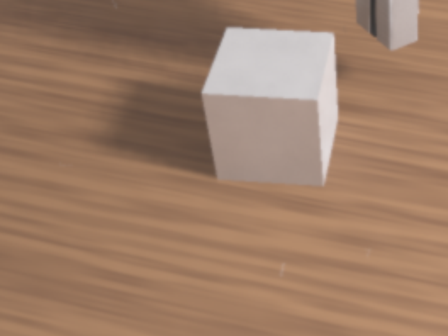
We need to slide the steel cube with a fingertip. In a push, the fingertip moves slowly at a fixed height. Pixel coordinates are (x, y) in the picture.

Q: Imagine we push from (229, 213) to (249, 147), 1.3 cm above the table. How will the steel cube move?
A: It slides, and turns clockwise by about 30° (seen from above).
